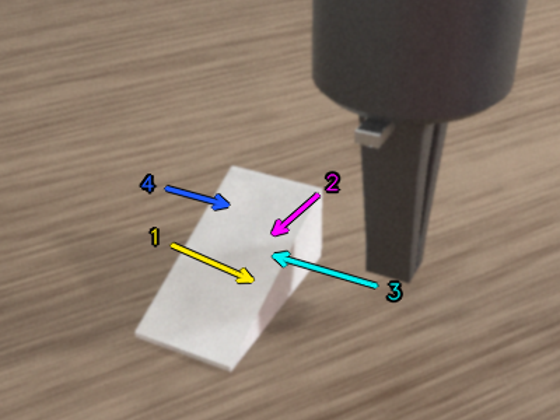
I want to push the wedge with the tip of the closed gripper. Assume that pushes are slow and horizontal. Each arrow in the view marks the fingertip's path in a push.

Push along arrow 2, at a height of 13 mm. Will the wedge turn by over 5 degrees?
No.
